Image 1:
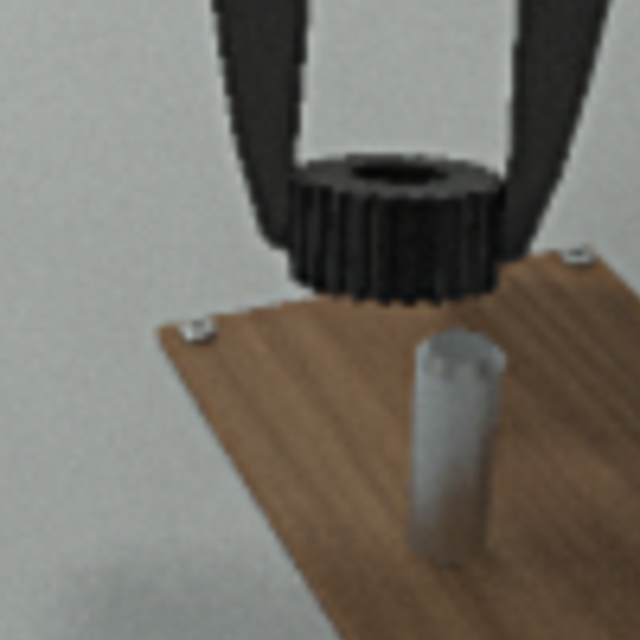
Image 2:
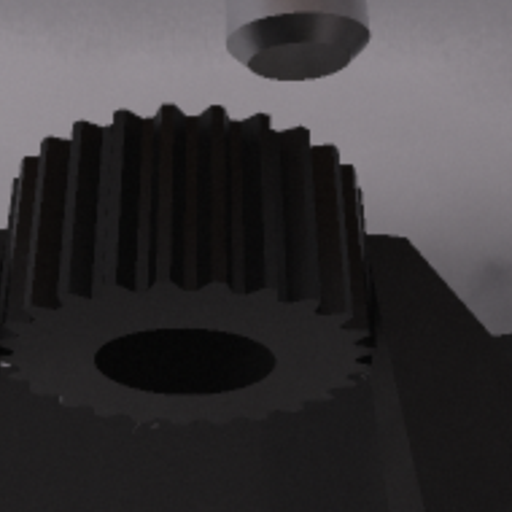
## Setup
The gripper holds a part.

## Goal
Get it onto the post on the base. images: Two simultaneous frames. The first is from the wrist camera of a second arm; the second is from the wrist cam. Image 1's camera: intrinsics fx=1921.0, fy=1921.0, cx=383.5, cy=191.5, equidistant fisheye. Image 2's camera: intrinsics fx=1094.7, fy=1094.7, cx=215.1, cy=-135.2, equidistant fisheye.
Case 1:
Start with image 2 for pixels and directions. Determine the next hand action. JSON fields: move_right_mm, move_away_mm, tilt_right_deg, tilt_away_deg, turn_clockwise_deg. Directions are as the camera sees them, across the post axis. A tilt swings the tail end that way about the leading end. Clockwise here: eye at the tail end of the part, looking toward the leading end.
{"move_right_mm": 9.1, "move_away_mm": -1.5, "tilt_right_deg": 1, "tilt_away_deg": 16, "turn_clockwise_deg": 0}
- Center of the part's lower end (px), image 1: (394, 277)
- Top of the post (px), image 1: (461, 347)
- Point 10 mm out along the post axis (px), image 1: (466, 280)
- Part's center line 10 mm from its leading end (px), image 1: (397, 199)
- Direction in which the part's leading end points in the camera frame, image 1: [-0.04, 0.98, 0.22]
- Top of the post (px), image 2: (299, 62)
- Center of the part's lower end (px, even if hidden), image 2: (186, 205)
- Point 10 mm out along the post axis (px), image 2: (306, 184)
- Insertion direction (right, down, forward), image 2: [-0.03, -0.84, 0.54]
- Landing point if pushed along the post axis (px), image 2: (184, 73)
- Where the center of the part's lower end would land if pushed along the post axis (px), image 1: (390, 349)
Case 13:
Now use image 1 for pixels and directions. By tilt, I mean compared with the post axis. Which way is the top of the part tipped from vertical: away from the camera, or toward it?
away
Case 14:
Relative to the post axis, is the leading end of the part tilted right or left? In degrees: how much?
1 degree right
